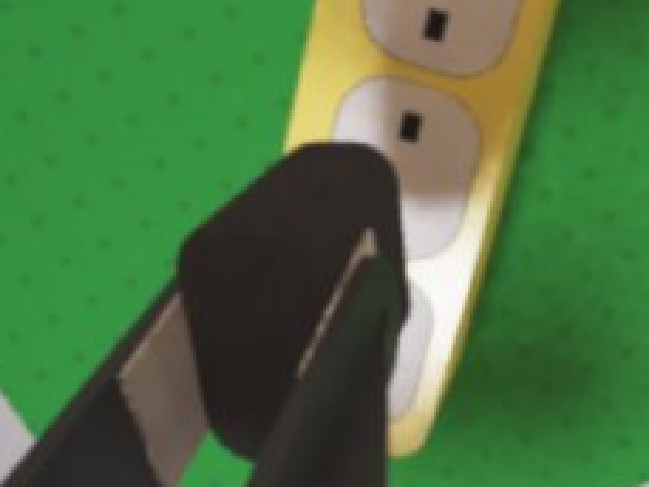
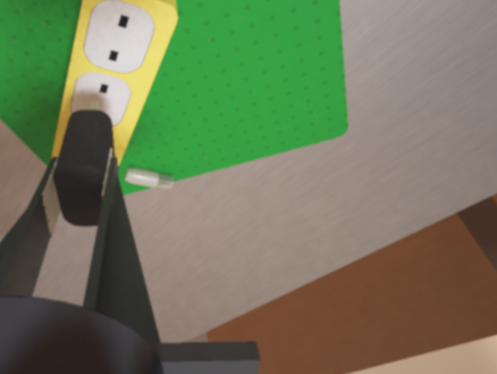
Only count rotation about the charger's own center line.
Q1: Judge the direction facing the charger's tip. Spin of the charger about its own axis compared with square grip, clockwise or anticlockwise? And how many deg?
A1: 0.0°
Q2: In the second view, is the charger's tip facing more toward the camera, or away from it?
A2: Away
